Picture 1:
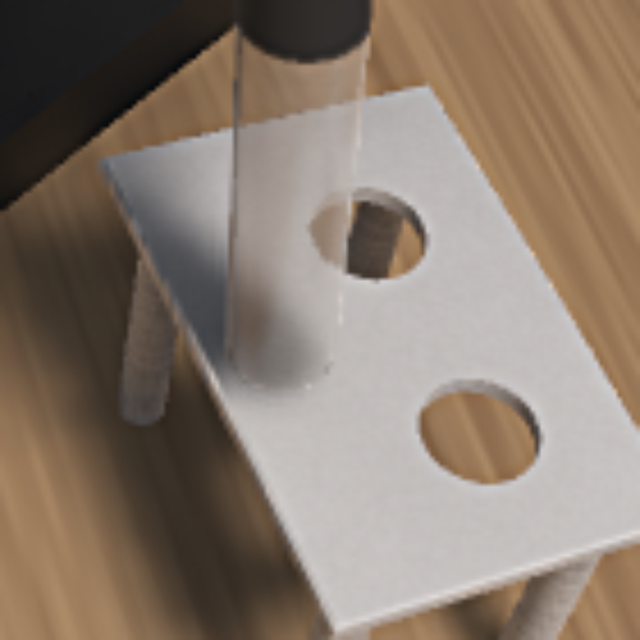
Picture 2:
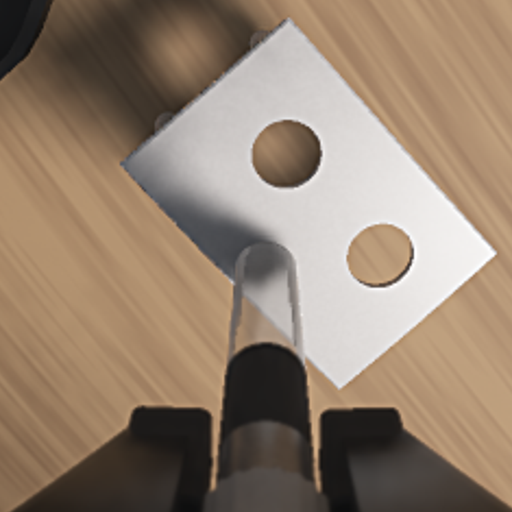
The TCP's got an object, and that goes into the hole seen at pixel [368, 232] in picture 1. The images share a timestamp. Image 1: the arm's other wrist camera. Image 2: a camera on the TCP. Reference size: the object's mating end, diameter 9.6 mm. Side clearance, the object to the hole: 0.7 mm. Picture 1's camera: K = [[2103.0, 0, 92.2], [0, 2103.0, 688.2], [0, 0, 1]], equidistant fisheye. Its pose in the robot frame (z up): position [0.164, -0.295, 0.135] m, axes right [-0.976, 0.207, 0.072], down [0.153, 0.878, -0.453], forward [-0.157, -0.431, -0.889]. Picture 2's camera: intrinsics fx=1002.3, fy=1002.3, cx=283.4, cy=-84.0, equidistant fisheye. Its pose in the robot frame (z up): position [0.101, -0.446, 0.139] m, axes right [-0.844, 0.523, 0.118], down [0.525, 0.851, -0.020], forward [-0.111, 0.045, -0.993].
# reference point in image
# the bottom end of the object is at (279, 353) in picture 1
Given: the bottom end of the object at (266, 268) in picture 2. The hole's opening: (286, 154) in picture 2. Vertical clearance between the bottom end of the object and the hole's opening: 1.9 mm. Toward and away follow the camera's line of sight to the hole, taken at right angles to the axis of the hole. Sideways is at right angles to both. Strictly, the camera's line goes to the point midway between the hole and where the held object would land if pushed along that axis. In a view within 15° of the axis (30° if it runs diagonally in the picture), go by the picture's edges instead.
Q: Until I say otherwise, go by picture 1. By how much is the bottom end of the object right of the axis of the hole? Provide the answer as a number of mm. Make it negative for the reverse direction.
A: -4.9
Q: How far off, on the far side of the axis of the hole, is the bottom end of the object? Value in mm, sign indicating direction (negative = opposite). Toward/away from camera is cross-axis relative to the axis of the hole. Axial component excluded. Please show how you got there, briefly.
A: Picture 1: tip at (279, 353), hole at (368, 232)
Picture 2: tip at (266, 268), hole at (286, 154)
Let g be the gap along the axis, d the offset away from picture 1's camera, and s the offset to the right in picture 1
s ≈ -4.9 mm
In picture 1 it looks -12.1 mm out along the axis: 0.66 g + 0.75 d + 0.01 s = -12.1
In picture 2 it looks 14.1 mm out along the axis: 0.25 g - 0.88 d + 0.4 s = 14.1
Solving: g = 1.9 mm, d = -17.7 mm
So: -17.7
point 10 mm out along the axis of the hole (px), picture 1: (388, 161)
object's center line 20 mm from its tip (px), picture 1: (291, 199)
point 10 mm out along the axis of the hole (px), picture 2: (295, 169)
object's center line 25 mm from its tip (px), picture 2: (266, 330)
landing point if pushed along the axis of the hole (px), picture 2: (265, 264)
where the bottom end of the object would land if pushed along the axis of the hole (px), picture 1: (276, 365)
